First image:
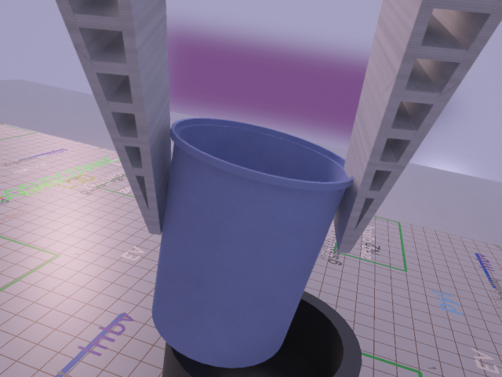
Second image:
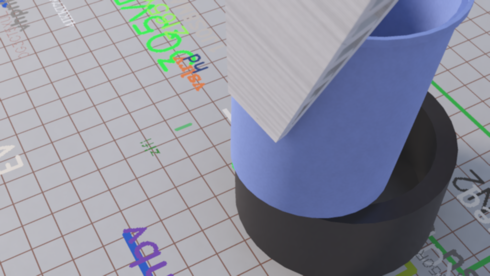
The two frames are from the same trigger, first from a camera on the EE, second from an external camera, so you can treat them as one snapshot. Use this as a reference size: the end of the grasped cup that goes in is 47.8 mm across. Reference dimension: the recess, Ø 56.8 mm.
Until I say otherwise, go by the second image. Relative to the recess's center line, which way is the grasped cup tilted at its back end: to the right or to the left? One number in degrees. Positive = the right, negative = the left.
4
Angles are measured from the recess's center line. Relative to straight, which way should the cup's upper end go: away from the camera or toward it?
Its upper end should go toward the camera.
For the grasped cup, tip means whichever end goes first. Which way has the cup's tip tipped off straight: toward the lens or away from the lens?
Toward the lens, by 4°.
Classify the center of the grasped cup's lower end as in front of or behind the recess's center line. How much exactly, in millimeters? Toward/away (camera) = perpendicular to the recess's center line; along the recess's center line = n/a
in front, 14.1 mm
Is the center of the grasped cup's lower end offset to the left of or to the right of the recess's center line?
left
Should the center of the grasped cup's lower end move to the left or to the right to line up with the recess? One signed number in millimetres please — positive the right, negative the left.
9.4
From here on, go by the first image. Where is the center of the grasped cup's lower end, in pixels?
(219, 315)
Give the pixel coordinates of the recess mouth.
(265, 330)
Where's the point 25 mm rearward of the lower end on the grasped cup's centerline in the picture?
(235, 255)
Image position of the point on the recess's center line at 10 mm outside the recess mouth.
(269, 306)
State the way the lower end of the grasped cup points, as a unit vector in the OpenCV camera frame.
[-0.24, 0.91, 0.33]
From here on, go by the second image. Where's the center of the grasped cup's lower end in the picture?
(310, 154)
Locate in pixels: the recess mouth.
(345, 131)
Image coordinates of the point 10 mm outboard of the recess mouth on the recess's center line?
(348, 109)
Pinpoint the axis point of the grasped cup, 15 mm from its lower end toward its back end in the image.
(318, 117)
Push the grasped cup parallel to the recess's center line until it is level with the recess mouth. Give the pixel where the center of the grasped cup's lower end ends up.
(309, 161)
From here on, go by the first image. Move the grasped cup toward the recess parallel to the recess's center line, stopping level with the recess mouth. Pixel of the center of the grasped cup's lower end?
(218, 323)
